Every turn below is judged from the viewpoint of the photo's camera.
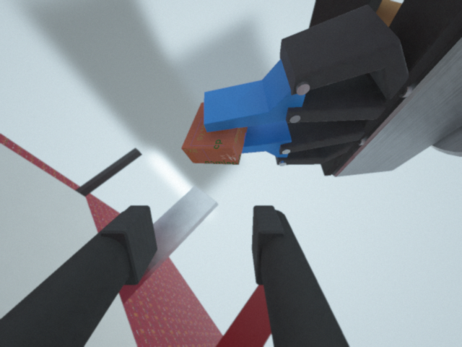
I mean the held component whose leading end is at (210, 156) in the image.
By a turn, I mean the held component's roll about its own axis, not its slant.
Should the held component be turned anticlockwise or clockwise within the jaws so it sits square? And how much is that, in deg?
9 deg clockwise
